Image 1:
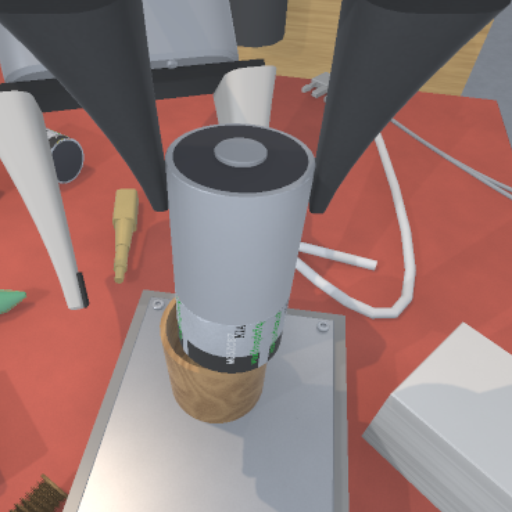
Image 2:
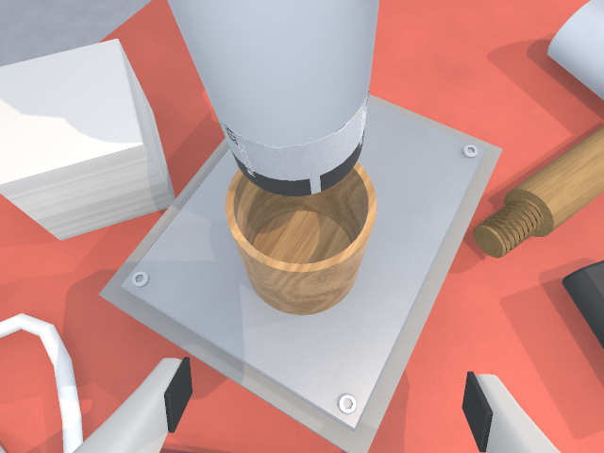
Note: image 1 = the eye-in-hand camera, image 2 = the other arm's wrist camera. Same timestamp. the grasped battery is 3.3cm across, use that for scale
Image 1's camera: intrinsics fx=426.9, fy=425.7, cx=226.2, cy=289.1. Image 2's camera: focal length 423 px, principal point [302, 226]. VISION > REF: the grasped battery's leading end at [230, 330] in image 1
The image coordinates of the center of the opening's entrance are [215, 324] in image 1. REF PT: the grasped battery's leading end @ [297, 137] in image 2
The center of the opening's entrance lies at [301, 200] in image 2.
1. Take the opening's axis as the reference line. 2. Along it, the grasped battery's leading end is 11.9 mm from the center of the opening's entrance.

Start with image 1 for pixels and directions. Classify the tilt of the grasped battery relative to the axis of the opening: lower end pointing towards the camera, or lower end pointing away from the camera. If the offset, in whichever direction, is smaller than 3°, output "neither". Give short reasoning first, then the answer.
Lower end at [230, 330]
50 mm back along its center line: [238, 197]
If it were straight, that would be at [232, 210]
The difference has a component of 13.7 px away from the camera
At about 2.78 px/mm, that's 13.7 / 2.78 = 4.9 mm
Its top leans asin(4.9 / 50) = 6° that way, so its lower end points towards the camera
Answer: towards
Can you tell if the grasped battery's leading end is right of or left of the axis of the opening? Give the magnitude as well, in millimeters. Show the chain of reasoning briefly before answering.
Lower end at [230, 330], opening at [215, 324]
Gap along the axis ≈ 11.9 mm
Pushed straight in, it lands at [229, 349]
Its miss has a component of 13.5 px right
Scale that way ≈ 2.86 px/mm
Offset = 13.5 / 2.86 = 4.7 mm
Answer: right, 4.7 mm
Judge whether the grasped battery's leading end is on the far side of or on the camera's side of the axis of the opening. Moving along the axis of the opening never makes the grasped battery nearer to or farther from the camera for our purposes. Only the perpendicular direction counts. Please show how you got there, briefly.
Image 1: lower end at [230, 330], opening at [215, 324]
Image 2: lower end at [297, 137], opening at [301, 200]
Let g be the gap along the axis, d the offset away from image 1's camera, and s the offset to the right in image 1
s ≈ 4.7 mm
In image 1 it looks -2.0 mm out along the axis: 0.56 g + 0.83 d - 0.02 s = -2.0
In image 2 it looks 15.8 mm out along the axis: 0.49 g - 0.81 d + 0.31 s = 15.8
Solving: g = 12.0 mm, d = -10.4 mm
Answer: camera's side
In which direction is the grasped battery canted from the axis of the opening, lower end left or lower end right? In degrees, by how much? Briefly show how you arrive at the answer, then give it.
Lower end at [230, 330]
50 mm back along its center line: [238, 197]
If it were straight, that would be at [232, 210]
The difference has a component of 6.4 px right
At about 4.28 px/mm, that's 6.4 / 4.28 = 1.5 mm
Its top leans asin(1.5 / 50) = 2° that way, so its lower end points left
Answer: left, 2°
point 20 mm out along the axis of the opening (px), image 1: [214, 289]
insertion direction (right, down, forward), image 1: [0.00, 0.63, 0.78]
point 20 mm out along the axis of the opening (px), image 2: [300, 156]
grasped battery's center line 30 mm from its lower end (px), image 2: [284, 47]
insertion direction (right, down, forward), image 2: [0.01, 0.44, 0.90]
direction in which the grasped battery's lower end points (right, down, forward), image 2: [0.07, 0.36, 0.93]
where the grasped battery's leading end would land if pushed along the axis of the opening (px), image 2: [297, 164]
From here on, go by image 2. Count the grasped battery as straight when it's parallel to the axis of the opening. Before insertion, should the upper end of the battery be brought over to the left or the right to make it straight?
right
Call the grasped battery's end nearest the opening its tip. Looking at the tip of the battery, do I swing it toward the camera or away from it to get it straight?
Toward
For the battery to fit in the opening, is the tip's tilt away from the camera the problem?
Yes
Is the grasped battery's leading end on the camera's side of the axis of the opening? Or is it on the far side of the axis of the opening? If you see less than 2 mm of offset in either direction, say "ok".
far side
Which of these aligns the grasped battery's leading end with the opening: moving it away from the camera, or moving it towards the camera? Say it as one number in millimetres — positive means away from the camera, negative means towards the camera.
-11.5
